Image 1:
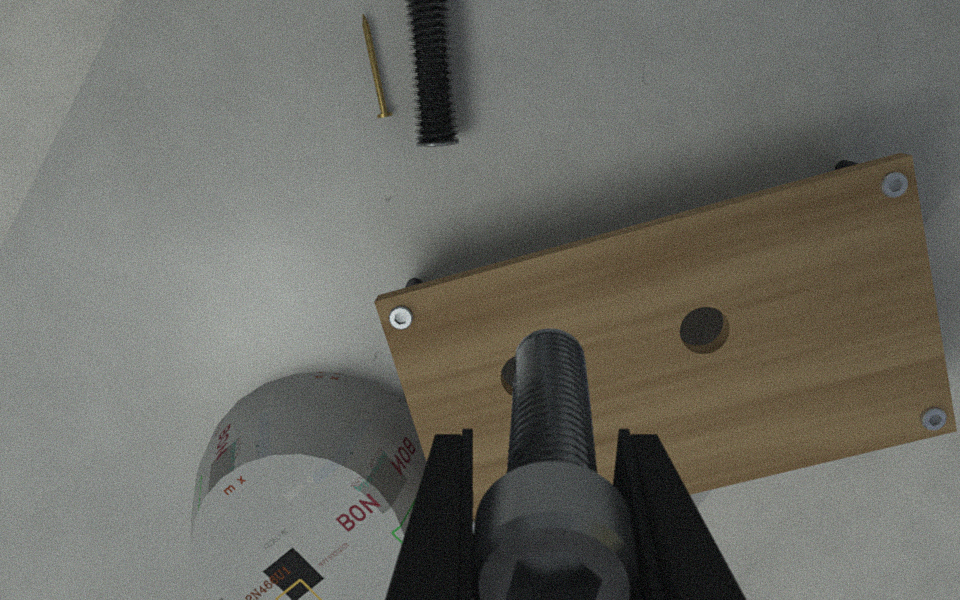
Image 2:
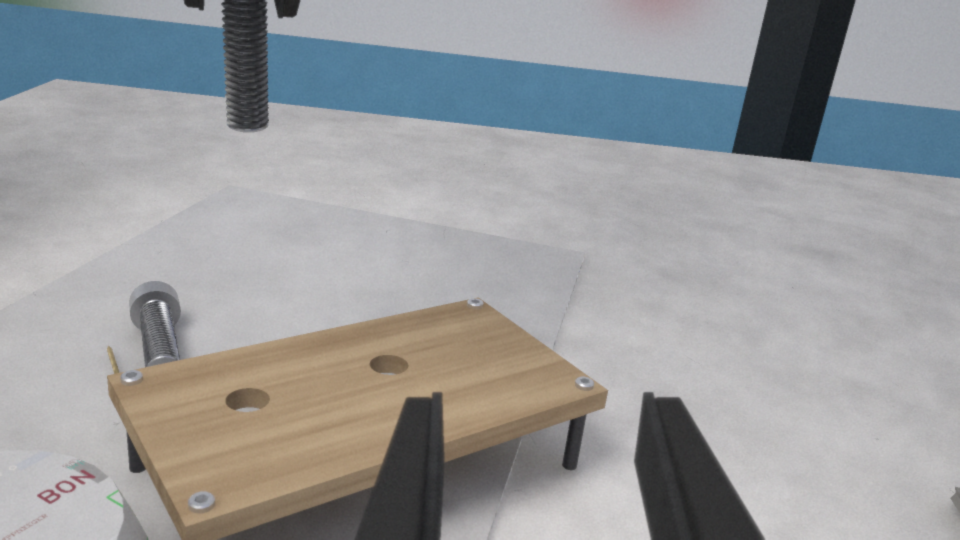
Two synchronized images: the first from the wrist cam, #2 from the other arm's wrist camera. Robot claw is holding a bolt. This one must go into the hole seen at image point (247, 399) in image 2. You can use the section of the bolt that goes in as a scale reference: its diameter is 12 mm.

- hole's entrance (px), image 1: (524, 376)
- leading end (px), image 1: (550, 359)
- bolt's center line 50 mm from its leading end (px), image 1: (553, 557)
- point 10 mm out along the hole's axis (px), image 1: (525, 391)
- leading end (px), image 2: (247, 124)
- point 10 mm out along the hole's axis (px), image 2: (247, 369)
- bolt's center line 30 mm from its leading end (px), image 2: (244, 19)
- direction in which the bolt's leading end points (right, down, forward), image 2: [-0.12, 0.85, 0.52]
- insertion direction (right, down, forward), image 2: [-0.11, 0.91, 0.40]
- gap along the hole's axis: 72.6 mm
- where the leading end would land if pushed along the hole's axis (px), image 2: (248, 347)
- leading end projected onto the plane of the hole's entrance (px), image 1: (538, 263)

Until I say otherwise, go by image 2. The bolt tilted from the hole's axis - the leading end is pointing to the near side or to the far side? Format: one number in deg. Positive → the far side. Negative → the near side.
8

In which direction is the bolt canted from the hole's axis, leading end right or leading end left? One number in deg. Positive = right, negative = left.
1

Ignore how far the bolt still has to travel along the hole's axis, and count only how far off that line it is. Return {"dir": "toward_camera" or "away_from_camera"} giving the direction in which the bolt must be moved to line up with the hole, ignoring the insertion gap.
{"dir": "toward_camera"}

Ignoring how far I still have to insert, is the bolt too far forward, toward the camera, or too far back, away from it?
It's too far back.

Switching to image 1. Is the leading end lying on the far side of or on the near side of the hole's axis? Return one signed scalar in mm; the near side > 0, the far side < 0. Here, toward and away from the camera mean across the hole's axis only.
29.4
